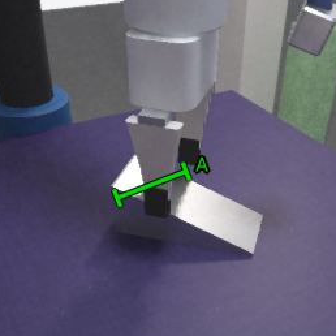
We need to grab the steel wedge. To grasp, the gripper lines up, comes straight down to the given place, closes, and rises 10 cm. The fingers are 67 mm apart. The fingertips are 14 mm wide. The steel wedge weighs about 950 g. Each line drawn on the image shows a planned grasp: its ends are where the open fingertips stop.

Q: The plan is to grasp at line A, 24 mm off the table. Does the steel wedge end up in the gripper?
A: No
